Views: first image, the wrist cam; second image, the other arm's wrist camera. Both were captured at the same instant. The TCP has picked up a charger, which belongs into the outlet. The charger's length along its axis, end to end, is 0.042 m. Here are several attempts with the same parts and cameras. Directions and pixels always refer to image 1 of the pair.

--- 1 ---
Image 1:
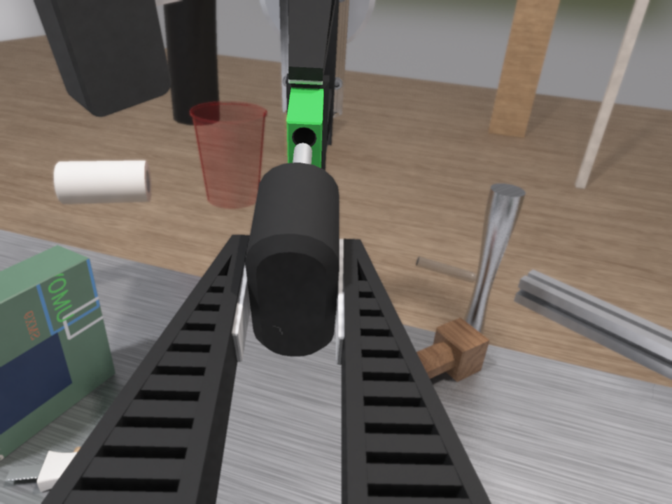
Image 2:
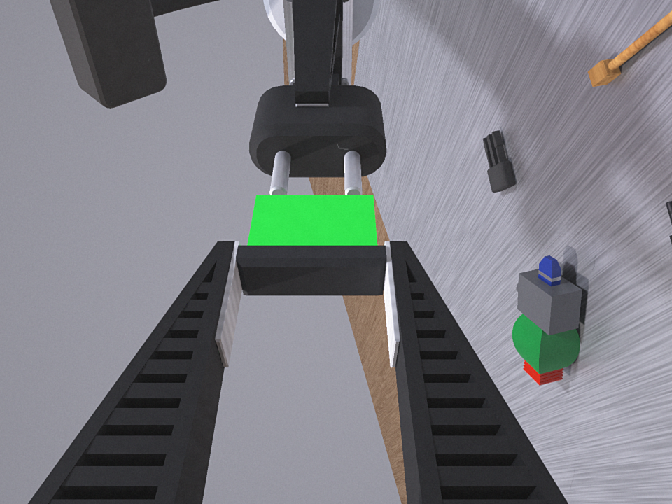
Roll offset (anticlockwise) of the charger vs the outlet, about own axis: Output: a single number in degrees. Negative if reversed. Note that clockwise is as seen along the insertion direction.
0
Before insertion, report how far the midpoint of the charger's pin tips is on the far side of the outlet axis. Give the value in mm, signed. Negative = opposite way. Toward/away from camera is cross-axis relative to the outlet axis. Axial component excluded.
0.0
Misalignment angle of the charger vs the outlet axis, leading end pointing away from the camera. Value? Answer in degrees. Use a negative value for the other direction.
0
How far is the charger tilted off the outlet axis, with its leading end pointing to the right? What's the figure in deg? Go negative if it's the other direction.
0
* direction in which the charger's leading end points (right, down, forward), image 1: [0.00, -0.72, 0.70]
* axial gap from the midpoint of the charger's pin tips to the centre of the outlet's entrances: 5.2 mm

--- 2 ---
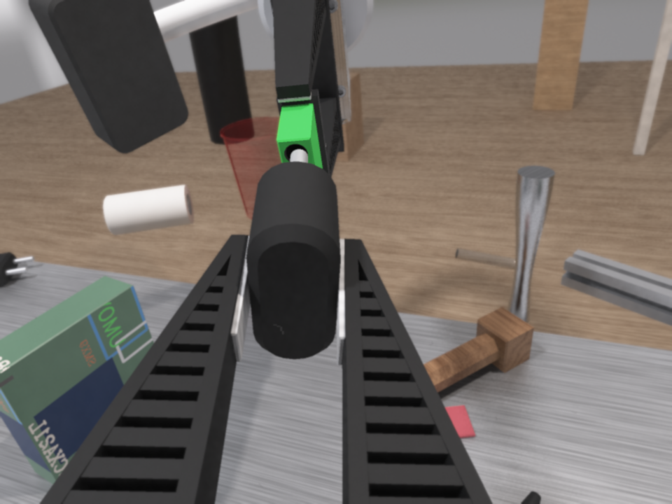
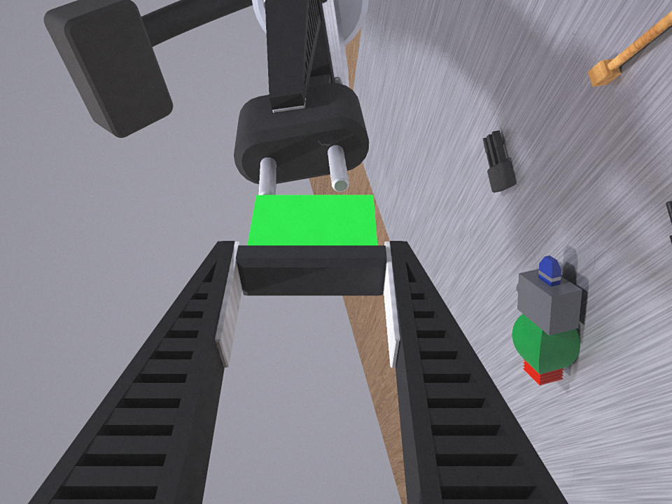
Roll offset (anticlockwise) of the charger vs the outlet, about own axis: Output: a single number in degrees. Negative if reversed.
-9
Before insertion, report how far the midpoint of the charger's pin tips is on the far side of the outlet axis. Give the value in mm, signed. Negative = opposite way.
-3.1
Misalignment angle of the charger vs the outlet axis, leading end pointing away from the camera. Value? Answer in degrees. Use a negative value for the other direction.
5
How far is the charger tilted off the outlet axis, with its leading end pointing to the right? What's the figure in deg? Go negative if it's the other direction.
-1
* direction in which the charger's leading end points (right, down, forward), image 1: [-0.03, -0.66, 0.75]
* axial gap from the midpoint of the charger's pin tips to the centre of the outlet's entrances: 6.3 mm
